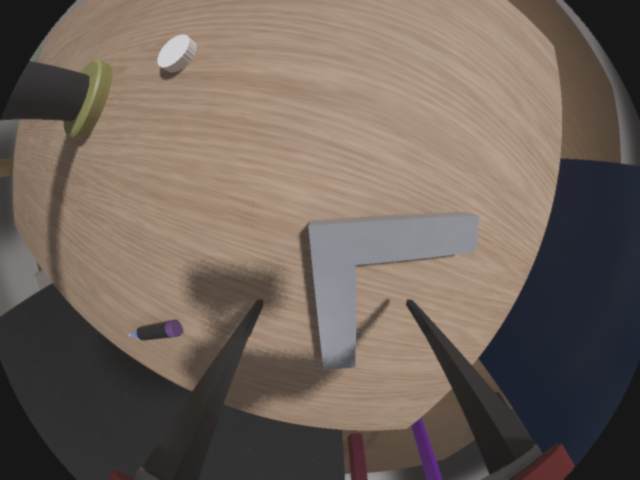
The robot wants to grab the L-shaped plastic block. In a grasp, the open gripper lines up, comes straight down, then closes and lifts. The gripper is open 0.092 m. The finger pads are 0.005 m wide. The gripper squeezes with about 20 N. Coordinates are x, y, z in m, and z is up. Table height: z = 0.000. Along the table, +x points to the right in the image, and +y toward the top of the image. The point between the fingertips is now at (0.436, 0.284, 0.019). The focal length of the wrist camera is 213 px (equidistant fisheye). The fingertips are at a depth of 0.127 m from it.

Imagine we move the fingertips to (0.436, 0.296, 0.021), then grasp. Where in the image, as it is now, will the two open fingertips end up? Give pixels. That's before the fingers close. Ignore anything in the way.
(260, 286) and (410, 286)

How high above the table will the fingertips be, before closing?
0.021 m

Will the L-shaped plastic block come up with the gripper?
No

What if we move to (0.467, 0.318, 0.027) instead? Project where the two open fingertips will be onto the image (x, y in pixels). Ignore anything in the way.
(310, 256) and (462, 256)

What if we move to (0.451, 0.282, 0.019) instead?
(286, 305) and (425, 302)

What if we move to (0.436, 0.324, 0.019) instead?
(256, 240) and (415, 242)

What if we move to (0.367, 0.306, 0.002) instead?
(182, 257) and (299, 261)

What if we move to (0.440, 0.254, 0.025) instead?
(272, 343) and (405, 341)

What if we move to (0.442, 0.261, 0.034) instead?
(272, 345) and (415, 341)
